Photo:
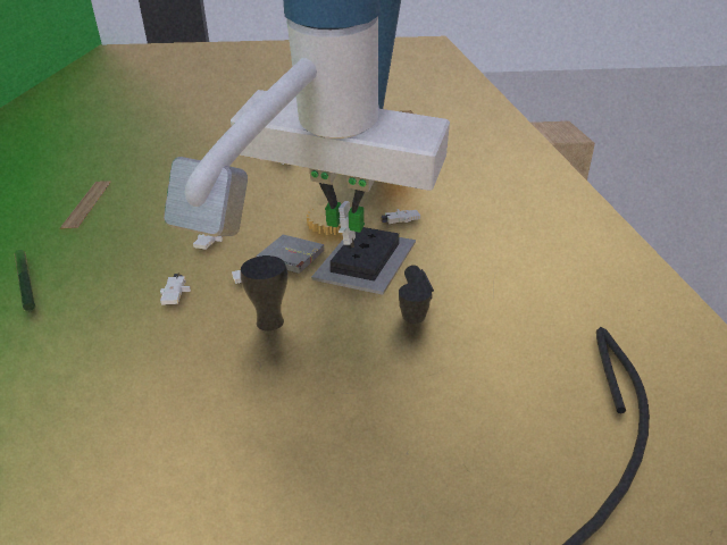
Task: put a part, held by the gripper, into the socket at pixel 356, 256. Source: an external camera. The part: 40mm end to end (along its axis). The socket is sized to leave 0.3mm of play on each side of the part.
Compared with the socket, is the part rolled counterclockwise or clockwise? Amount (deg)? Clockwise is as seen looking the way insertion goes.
Hard to tell from this view: somewhere between 14 degrees clockwise and 46 degrees counterclockwise. I'd look again from closer, or from another side.

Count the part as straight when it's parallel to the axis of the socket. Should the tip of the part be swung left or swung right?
It should be swung left.

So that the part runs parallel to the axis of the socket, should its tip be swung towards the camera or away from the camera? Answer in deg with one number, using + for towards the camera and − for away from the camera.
-3

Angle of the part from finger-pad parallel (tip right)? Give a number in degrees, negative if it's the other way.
11

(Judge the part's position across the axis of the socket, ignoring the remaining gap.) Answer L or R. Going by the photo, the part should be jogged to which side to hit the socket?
R

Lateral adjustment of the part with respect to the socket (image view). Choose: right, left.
Right

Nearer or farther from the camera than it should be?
nearer
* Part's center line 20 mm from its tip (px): x=347, y=225
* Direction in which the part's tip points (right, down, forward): [0.13, 0.86, 0.50]
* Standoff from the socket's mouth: 13 mm
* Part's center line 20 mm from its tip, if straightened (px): x=350, y=226
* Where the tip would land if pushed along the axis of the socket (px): x=351, y=260
